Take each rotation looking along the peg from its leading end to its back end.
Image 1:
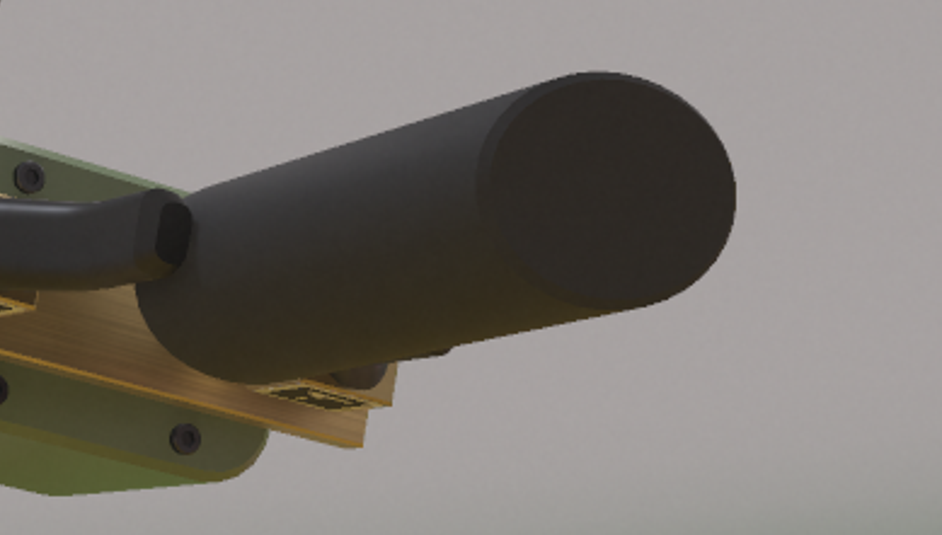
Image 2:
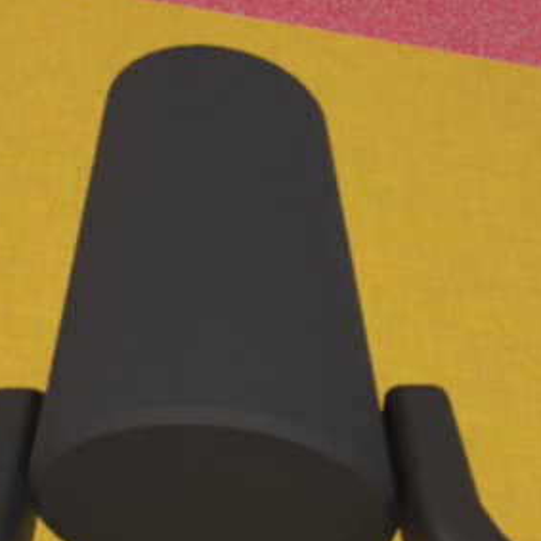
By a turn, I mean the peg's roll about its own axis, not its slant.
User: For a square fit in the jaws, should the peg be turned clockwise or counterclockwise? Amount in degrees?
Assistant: Clockwise, 17°
